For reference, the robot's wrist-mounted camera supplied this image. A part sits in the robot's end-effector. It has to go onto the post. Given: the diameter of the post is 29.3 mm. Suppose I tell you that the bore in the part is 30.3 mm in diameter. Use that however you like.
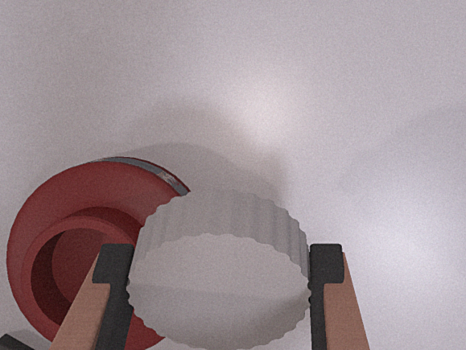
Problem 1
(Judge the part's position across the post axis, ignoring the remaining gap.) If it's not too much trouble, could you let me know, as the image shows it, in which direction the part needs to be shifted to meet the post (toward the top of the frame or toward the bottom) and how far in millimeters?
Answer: Toward the bottom of the frame, 10.8 mm
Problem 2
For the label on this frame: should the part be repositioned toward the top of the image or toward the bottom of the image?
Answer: Bottom
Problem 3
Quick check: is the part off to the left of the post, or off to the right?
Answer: It's off to the right.
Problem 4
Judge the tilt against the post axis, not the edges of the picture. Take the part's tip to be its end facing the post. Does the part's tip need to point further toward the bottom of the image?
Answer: Yes
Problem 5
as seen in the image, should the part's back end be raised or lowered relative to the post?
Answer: it should be raised.
